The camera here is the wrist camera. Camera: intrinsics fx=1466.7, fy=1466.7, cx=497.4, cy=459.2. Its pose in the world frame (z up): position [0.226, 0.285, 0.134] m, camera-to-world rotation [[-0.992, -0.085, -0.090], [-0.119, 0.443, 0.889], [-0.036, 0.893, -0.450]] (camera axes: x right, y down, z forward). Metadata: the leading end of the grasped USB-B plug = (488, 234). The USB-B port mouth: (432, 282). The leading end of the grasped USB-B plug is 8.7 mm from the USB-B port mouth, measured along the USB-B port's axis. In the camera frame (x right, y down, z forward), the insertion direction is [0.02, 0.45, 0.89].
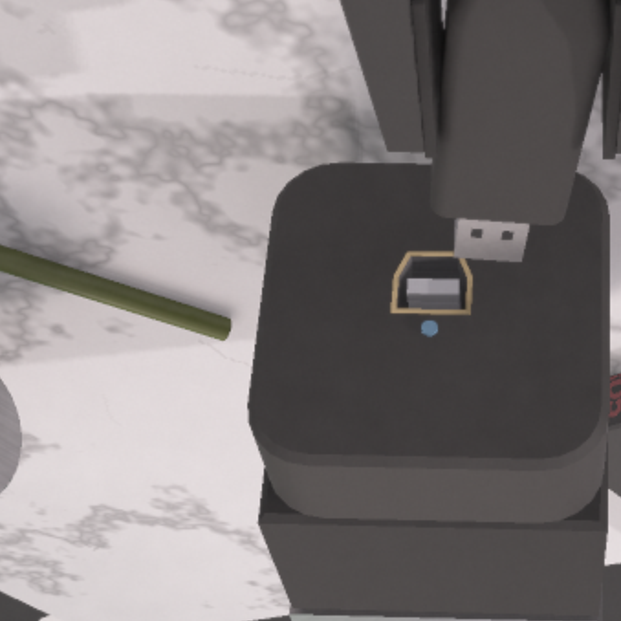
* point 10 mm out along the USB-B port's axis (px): (427, 235)
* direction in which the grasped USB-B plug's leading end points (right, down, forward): [-0.10, 0.41, 0.91]
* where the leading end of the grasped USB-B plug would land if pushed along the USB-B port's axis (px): (490, 275)
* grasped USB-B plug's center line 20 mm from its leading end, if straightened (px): (482, 124)
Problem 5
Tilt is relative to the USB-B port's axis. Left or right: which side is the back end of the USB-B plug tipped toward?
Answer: Right
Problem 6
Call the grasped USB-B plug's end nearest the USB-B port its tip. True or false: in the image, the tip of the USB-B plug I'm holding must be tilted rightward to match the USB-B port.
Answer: True
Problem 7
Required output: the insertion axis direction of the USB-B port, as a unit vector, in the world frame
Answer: [-0.14, 0.99, 0.00]
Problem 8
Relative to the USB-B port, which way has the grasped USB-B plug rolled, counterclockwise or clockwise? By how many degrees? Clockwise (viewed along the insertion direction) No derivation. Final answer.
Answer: 1° counterclockwise
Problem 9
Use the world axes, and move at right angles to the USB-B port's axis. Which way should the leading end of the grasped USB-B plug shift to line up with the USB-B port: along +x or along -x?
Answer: +x
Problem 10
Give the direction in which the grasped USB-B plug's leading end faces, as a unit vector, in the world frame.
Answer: [-0.02, 1.00, -0.04]
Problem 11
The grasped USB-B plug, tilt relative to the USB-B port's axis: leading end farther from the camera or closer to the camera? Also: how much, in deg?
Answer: 3° farther
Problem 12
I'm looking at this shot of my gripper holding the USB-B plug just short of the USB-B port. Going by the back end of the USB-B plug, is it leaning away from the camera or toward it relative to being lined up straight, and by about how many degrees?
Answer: Toward the camera, 3°
